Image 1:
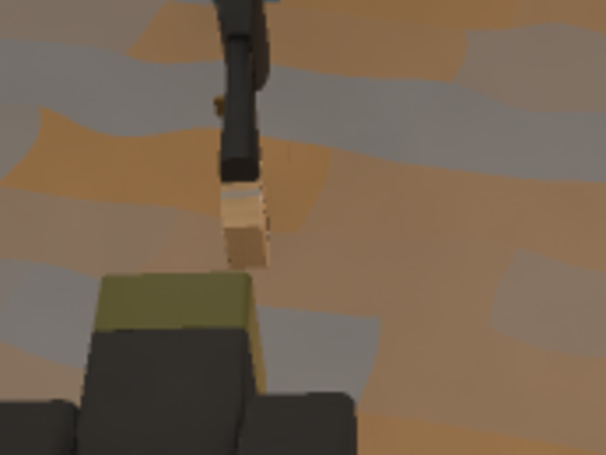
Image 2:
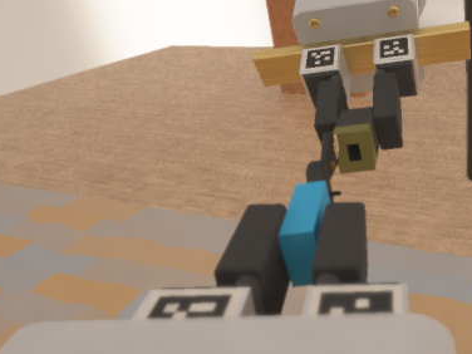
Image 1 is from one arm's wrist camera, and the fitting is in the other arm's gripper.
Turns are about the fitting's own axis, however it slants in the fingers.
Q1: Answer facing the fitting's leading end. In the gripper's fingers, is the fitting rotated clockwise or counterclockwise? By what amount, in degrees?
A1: 7° clockwise
